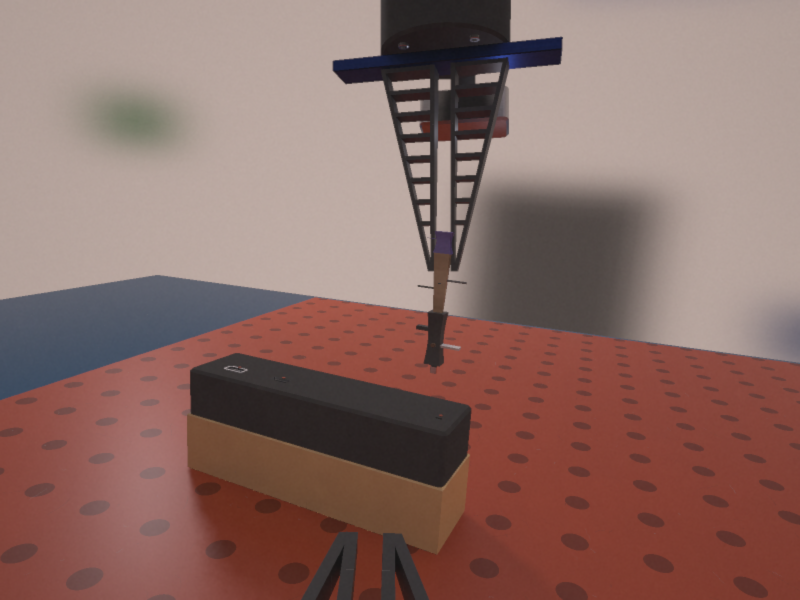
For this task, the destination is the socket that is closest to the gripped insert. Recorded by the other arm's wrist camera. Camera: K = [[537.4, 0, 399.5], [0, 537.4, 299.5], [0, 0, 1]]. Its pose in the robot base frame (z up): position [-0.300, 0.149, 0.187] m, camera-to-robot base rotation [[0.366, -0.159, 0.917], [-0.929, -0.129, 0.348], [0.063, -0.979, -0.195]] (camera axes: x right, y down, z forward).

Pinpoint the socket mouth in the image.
[438, 418]
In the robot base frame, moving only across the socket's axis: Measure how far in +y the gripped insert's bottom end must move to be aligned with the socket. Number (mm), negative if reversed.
-3.6
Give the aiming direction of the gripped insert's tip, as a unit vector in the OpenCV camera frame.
[-0.07, 0.98, 0.19]
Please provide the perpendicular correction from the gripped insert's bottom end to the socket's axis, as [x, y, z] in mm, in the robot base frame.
[5.1, -3.6, 0.0]
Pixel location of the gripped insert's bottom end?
[432, 373]
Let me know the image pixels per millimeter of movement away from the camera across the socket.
0.7
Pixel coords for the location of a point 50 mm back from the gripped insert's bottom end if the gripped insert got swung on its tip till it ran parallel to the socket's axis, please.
[440, 279]
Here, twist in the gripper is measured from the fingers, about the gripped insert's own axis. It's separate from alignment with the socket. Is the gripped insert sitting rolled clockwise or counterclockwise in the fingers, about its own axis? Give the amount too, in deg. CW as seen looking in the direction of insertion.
Hard to tell from this view: somewhere between 56.0° clockwise and 12.0° counterclockwise. I'd look again from closer, or from another side.
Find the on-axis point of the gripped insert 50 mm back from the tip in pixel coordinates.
[440, 279]
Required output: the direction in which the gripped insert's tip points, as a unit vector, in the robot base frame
[-0.01, 0.00, -1.00]
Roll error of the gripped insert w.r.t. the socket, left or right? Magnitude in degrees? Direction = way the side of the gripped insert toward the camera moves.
Hard to tell from this view: probably between 19.0° left and 50.0° right. A closer look or another angle would help.
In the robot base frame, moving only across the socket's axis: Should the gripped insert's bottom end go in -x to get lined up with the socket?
No
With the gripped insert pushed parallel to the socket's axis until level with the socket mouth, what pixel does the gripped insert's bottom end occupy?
[429, 420]
